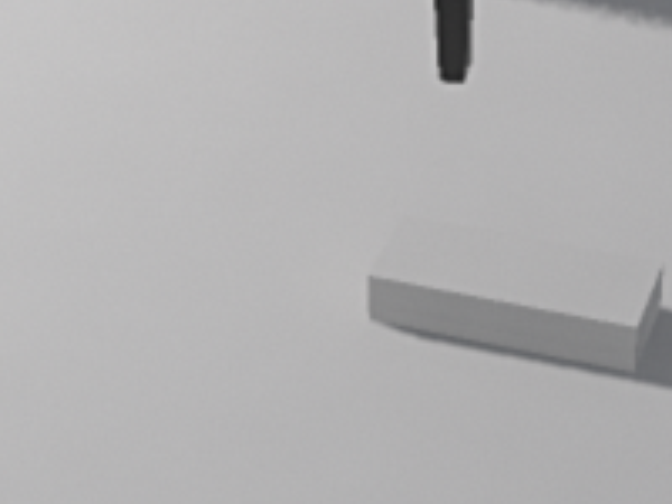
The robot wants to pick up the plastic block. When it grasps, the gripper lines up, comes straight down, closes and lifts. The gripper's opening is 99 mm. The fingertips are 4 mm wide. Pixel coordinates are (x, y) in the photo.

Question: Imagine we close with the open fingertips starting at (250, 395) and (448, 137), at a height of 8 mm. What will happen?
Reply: The fingers miss it, and close on air.
